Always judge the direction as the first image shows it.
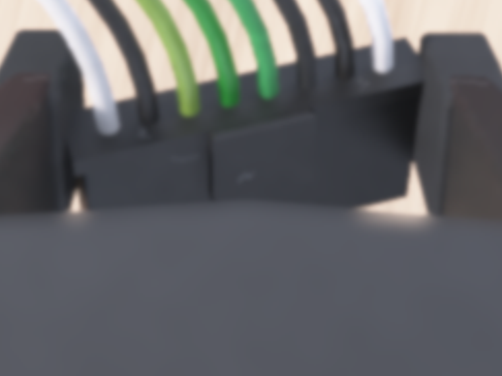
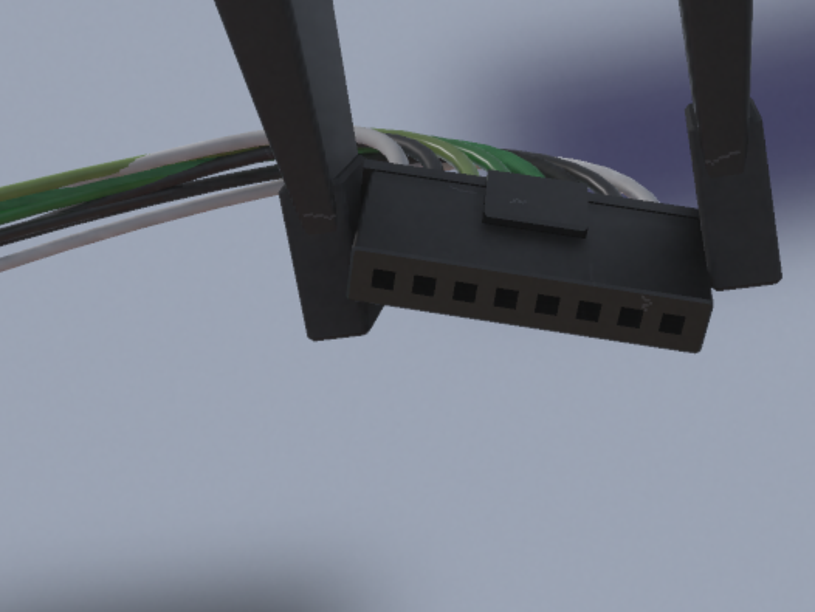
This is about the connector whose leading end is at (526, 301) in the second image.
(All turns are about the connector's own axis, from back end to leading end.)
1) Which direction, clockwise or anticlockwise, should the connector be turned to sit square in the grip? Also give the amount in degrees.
19° clockwise
